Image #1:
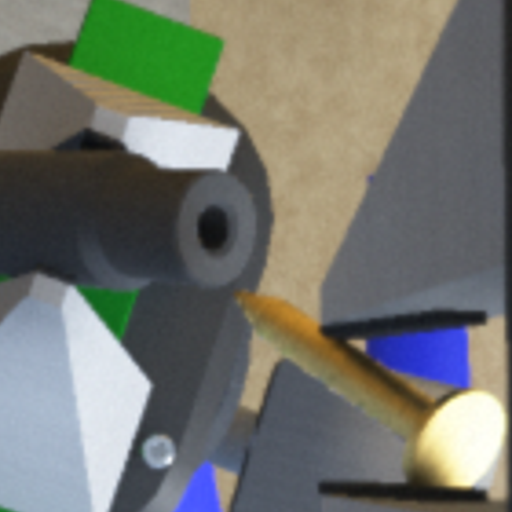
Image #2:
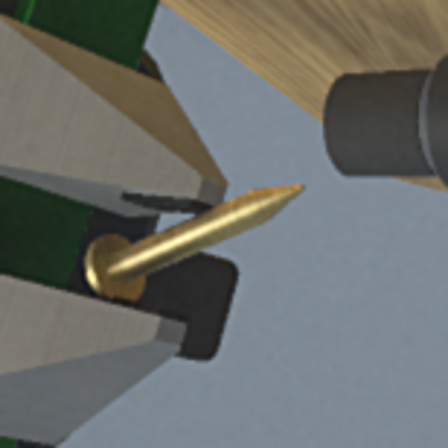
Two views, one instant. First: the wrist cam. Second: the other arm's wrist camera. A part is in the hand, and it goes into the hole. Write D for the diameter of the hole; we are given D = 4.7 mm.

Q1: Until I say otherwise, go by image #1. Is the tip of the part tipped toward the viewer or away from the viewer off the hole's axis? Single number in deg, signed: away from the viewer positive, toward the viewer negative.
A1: 8
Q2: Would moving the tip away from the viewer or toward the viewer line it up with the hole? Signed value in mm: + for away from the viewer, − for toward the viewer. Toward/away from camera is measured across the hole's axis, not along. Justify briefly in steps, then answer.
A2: Image #1: tip at (235, 292), hole at (217, 228)
Image #2: tip at (303, 187), hole at (346, 125)
Let g be the gap along the axis, d the offset away from image #1's camera, and s the offset downward in image #1
s ≈ 6.2 mm
In image #1 it looks 2.2 mm out along the axis: 0.71 g + 0.7 d - 0.02 s = 2.2
In image #2 it looks 5.5 mm out along the axis: 0.88 g + 0.45 d + 0.17 s = 5.5
Solving: g = 7.0 mm, d = -3.7 mm
=> 3.7
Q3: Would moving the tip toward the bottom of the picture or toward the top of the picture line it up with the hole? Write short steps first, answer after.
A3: Tip at (235, 292), hole at (217, 228)
Gap along the axis ≈ 7.1 mm
Pushed straight in, it lands at (184, 287)
Its miss has a component of 61.3 px toward the bottom of the picture
Scale that way ≈ 9.92 px/mm
Offset = 61.3 / 9.92 = 6.2 mm
=> up
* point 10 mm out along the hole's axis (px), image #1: (290, 233)
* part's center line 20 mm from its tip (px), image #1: (363, 381)
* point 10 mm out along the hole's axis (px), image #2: (273, 128)
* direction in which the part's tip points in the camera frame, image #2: [0.82, -0.37, -0.43]
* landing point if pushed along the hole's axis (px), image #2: (354, 186)
